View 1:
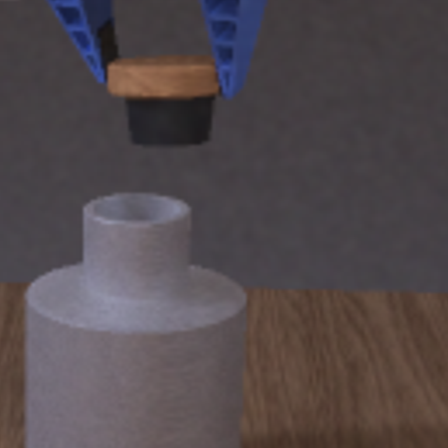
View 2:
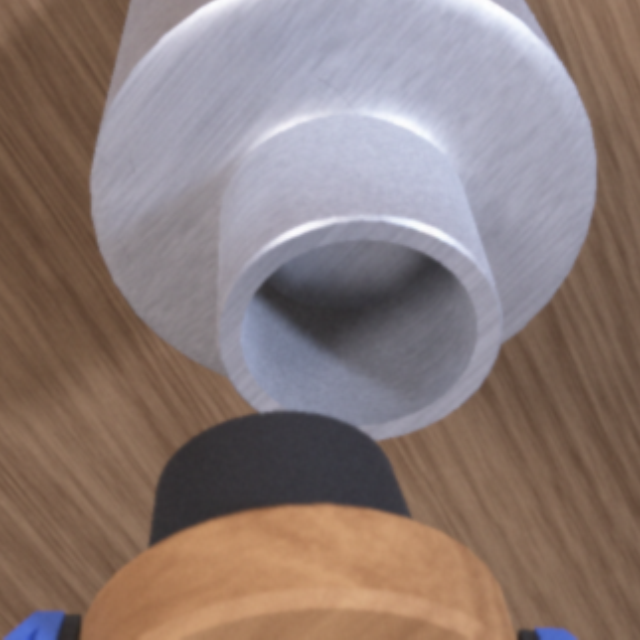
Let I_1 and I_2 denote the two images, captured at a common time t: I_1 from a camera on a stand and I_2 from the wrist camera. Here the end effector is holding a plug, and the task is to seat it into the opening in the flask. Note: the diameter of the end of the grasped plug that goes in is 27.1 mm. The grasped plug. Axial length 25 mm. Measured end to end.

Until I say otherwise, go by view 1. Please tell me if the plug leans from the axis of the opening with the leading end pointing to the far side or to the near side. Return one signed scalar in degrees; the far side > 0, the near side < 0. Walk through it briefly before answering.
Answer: If it were straight, the plug would be seen about 76° from end-on
It's seen about 82° from end-on
Its tail end leans 82 - 76 = 6° to the far side, so its leading end points to the near side
Final answer: -6
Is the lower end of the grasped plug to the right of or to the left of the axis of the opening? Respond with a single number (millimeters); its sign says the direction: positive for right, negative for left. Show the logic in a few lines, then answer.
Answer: Leading end at (170,140), opening at (136,208)
Gap along the axis ≈ 23.4 mm
Pushed straight in, it lands at (168,211)
Its miss has a component of 31.6 px right
Scale that way ≈ 3.19 px/mm
Offset = 31.6 / 3.19 = 9.9 mm
Final answer: +9.9
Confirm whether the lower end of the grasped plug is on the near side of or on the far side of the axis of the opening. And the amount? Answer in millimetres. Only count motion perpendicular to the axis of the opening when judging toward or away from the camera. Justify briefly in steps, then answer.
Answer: View 1: leading end at (170,140), opening at (136,208)
View 2: leading end at (275,494), opening at (358,337)
Let g be the gap along the axis, d the offset away from view 1's camera, and s the offset to the right in view 1
s ≈ 9.9 mm
In view 1 it looks 21.4 mm out along the axis: 0.96 g + 0.29 d = 21.4
In view 2 it looks 14.6 mm out along the axis: 0.63 g + 0.74 d + 0.25 s = 14.6
Solving: g = 23.3 mm, d = -3.5 mm
Final answer: Near side, 3.5 mm
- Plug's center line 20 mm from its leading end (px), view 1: (169,77)
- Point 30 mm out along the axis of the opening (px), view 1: (138,117)
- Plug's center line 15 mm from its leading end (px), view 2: (291,629)
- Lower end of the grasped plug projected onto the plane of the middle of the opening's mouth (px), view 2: (270,347)
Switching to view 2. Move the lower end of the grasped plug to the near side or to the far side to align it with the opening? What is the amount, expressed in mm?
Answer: Near side, 0.5 mm
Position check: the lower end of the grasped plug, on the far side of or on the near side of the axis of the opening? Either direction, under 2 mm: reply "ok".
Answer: ok
